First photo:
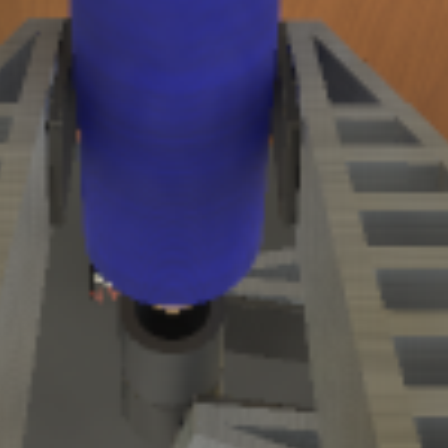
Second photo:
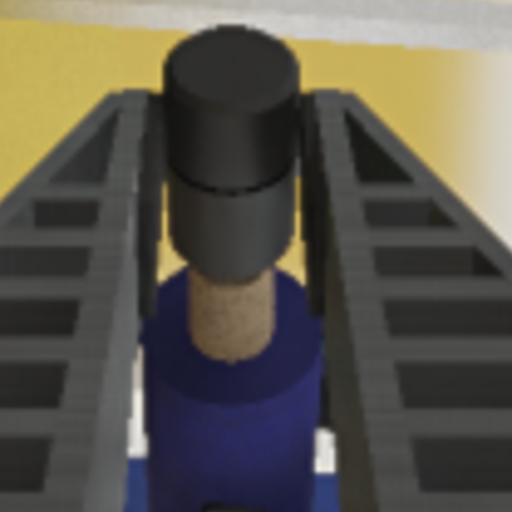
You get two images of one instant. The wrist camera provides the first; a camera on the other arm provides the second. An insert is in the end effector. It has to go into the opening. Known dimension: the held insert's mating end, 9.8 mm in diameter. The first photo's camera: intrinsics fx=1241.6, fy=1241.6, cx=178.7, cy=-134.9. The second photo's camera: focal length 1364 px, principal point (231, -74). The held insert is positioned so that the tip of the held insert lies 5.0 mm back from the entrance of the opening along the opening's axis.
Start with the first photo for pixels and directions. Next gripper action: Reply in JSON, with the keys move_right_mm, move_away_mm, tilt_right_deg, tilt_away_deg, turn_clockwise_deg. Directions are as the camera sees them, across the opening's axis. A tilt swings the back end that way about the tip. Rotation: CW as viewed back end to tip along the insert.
{"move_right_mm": 0.0, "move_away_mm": 0.0, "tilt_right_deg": 0, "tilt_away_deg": 0, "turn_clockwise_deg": 0}
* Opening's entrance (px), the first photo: (172, 305)
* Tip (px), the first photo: (172, 282)
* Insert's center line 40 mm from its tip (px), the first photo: (174, 63)
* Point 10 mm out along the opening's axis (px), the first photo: (172, 258)
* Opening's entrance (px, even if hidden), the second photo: (231, 229)
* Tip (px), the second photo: (231, 260)
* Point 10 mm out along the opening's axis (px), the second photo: (231, 290)
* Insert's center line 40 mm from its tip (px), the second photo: (230, 473)
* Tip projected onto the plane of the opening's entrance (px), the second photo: (231, 229)
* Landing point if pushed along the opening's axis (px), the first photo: (172, 305)
